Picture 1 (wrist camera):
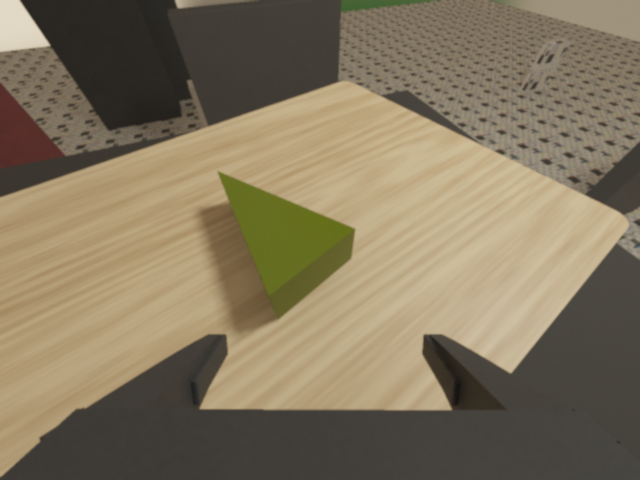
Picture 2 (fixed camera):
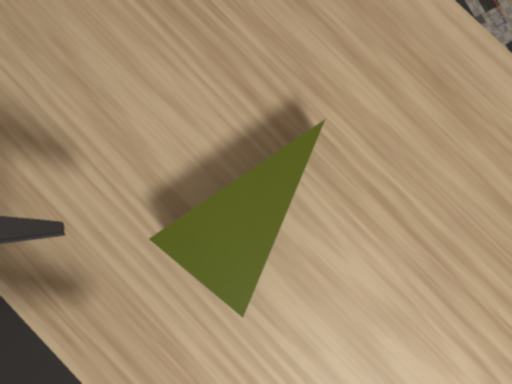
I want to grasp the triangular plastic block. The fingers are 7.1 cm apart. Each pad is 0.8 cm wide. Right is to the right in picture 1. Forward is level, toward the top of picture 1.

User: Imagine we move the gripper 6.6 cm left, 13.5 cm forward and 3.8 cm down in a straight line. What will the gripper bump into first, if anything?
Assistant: The triangular plastic block
